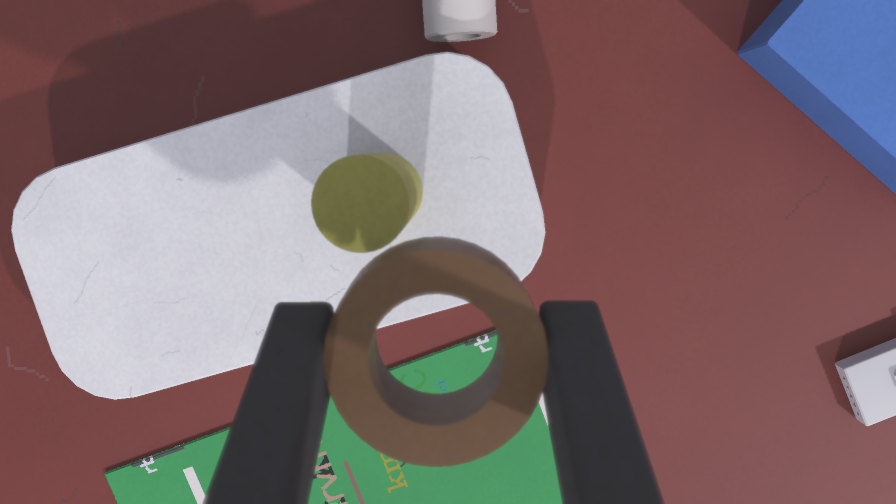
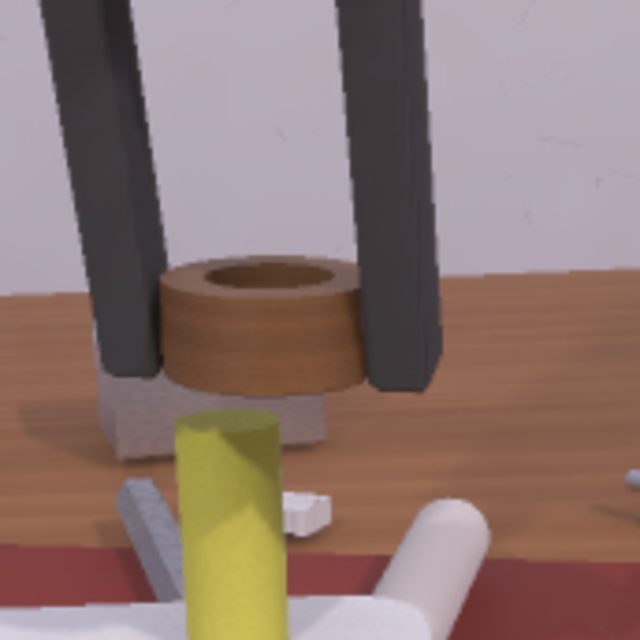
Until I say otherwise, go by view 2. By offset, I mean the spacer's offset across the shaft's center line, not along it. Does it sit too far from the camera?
No.
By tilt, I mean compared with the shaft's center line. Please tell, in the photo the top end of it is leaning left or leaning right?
right
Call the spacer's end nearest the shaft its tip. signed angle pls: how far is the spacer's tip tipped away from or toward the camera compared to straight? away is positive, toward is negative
+2°
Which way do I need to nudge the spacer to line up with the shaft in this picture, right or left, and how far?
Left, 6 mm
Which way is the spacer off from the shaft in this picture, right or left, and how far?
Right, 6 mm
